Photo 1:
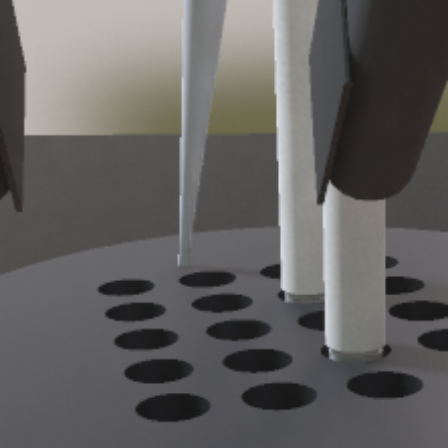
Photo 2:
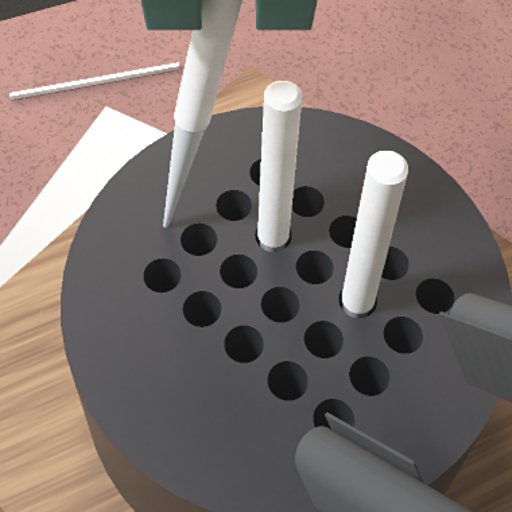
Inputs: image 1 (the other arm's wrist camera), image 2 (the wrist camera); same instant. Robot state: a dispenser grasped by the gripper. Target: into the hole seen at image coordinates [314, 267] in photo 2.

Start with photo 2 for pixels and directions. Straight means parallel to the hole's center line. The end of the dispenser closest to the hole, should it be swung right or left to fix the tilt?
It should be swung right.
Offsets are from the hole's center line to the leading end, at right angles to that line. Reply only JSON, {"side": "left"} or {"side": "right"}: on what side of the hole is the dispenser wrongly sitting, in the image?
{"side": "left"}
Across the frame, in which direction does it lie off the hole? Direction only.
left
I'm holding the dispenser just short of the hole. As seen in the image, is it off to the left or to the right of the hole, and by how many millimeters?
To the left, 35.3 mm
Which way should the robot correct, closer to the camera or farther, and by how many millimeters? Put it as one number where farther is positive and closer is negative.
-10.2 mm
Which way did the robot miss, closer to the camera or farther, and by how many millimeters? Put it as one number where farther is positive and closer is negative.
+10.2 mm
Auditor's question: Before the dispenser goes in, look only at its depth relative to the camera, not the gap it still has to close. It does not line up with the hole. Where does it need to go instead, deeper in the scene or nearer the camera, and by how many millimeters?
Nearer the camera, 10.2 mm
